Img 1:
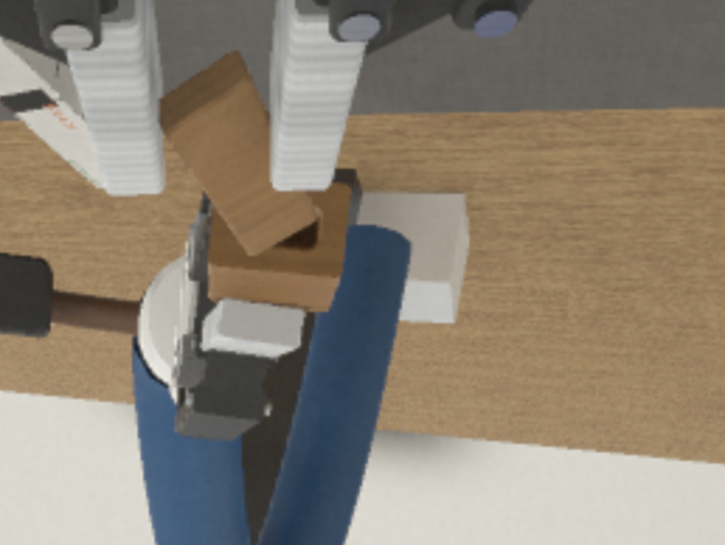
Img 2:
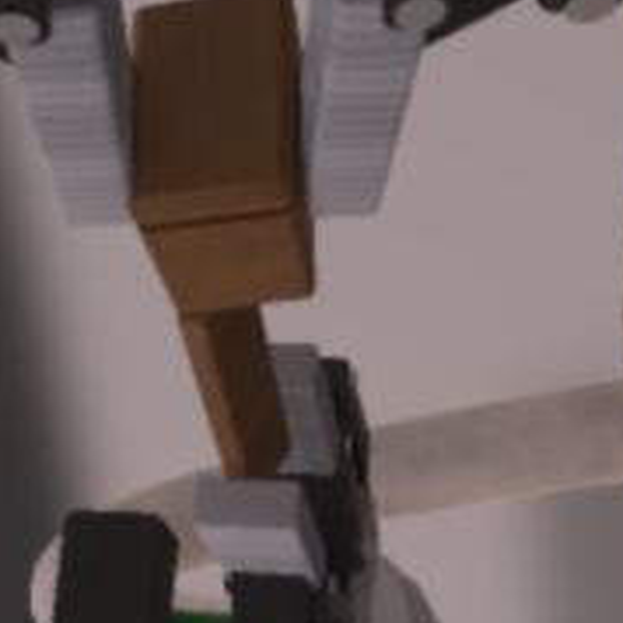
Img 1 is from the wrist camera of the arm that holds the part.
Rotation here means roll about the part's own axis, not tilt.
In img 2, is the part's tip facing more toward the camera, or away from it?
toward
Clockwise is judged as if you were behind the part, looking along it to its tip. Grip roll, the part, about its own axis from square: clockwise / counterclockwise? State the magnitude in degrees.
21° counterclockwise
